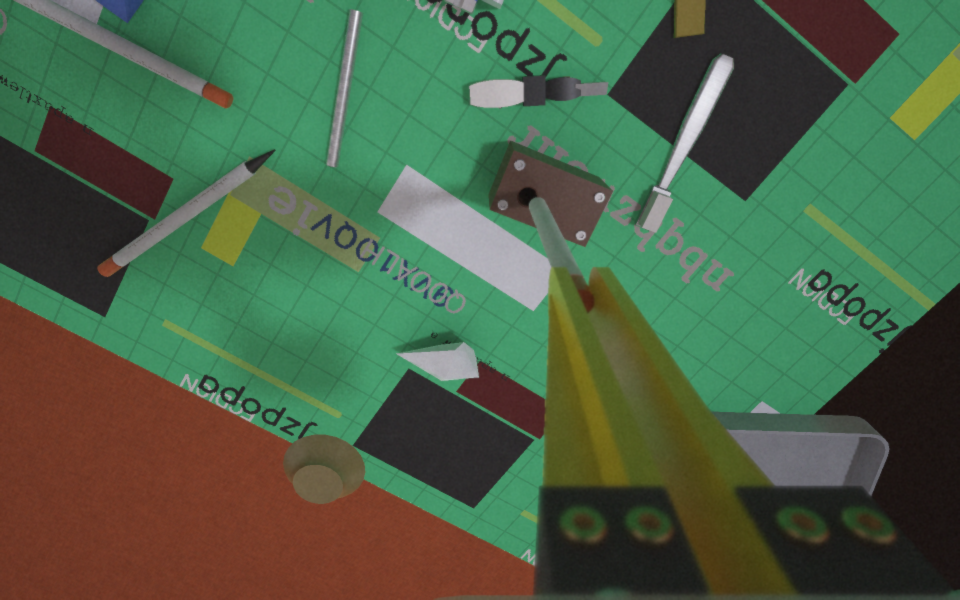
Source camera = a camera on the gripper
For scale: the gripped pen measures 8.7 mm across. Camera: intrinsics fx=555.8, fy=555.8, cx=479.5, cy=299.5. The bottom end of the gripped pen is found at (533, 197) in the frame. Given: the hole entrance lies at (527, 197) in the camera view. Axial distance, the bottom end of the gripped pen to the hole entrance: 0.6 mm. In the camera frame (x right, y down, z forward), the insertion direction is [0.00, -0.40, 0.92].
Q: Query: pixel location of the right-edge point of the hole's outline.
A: (537, 197)
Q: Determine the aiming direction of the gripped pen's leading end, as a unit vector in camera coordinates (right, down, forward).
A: [-0.01, -0.40, 0.92]
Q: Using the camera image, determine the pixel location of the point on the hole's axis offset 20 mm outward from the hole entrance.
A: (530, 206)
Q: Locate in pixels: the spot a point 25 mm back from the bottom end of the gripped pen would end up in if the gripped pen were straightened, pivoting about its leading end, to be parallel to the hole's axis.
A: (538, 209)
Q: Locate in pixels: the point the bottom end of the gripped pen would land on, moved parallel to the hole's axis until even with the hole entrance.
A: (533, 196)
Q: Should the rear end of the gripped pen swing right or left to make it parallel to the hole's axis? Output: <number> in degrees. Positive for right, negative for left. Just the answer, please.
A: -1
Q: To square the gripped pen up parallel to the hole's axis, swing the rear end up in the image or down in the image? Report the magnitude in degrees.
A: 0°
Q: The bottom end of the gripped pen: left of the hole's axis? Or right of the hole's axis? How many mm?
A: 3 mm right
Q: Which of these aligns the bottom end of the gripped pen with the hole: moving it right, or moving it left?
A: left
